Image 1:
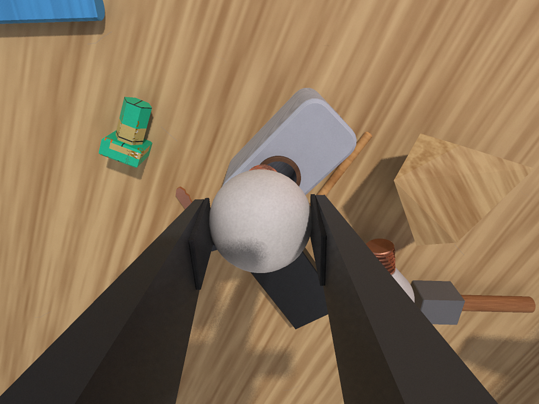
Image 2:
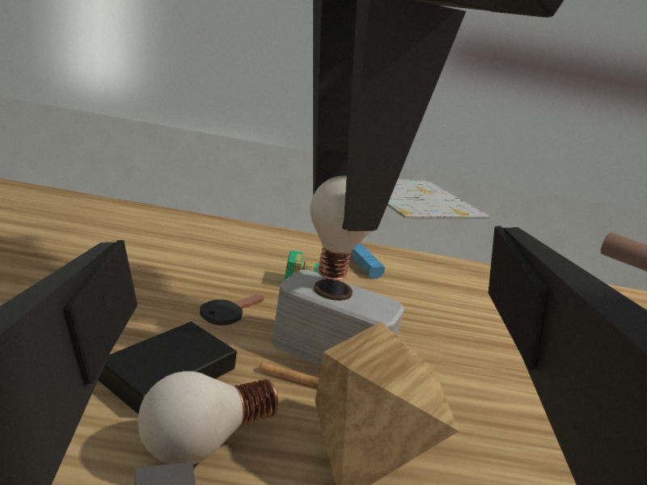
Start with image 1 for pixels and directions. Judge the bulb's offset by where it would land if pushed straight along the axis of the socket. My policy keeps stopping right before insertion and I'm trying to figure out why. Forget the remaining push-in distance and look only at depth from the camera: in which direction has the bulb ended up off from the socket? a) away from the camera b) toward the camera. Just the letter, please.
b
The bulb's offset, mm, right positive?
-7 mm
